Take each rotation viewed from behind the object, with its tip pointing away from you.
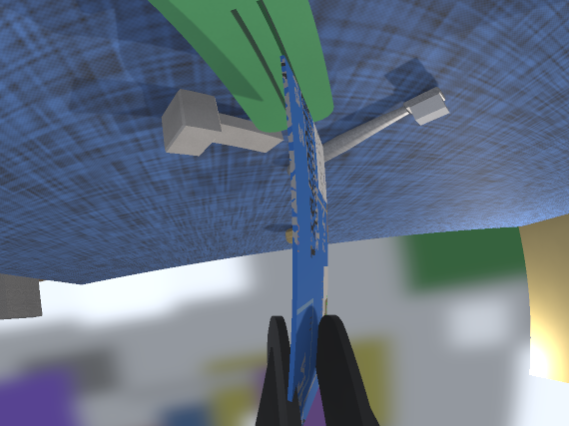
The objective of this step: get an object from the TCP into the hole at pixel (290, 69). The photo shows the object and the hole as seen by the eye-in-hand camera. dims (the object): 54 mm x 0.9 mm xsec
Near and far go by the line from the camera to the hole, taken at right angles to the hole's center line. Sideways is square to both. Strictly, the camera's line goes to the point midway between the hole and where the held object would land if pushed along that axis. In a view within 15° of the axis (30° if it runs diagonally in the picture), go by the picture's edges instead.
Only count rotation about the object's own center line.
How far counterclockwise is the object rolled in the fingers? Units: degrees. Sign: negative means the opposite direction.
25.7
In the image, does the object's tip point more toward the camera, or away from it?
away
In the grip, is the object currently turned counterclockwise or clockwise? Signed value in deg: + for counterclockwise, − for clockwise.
25.7
